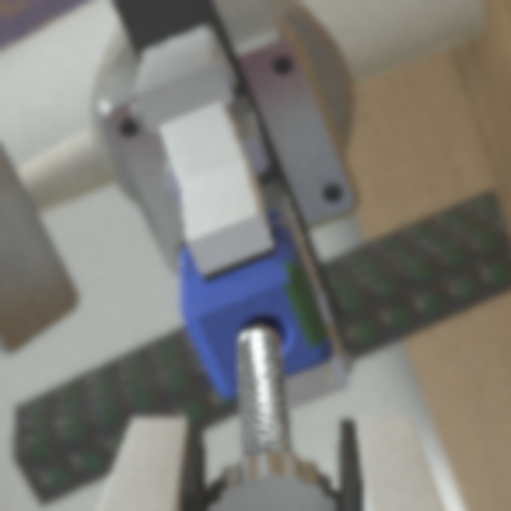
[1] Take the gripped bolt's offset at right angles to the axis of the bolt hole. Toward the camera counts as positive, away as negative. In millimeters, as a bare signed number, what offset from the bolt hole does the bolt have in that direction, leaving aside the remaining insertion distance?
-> 8.0
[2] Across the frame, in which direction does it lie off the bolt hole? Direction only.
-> left
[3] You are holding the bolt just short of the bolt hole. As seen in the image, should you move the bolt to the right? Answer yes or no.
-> Yes
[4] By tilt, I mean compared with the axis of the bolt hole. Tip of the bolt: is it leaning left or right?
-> Right.
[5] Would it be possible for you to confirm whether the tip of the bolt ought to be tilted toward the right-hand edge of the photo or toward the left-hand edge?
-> It ought to be tilted toward the left-hand edge.
